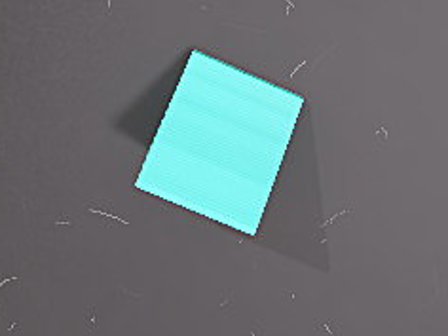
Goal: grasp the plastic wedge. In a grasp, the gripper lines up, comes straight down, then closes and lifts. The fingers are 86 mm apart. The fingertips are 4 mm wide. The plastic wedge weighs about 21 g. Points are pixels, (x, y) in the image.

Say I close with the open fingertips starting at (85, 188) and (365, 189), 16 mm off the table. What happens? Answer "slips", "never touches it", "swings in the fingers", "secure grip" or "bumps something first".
slips
